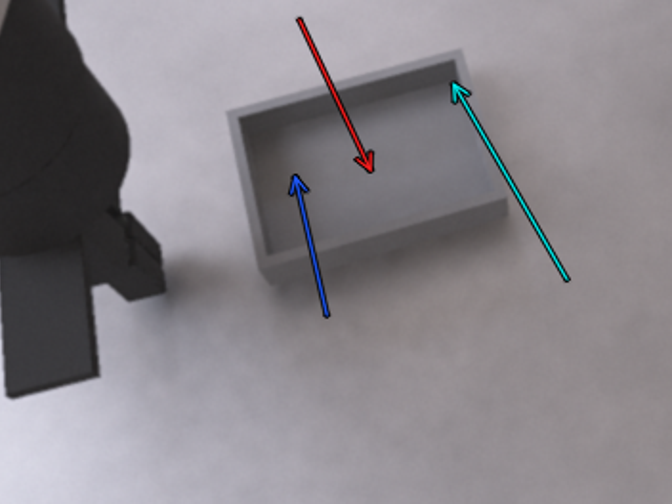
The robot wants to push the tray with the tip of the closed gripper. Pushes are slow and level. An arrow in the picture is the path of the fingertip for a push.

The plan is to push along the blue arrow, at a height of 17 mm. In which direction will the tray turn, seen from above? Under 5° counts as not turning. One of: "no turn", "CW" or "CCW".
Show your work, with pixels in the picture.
The push goes from [326, 315] to [295, 177].
In the picture, it goes mostly up.
The center of mass is at [369, 167]. Projected to the push's height, it's at [366, 157].
The push's line passes left of the center of mass.
Pushing up, left of the center of mass, turns it clockwise.
Answer: CW
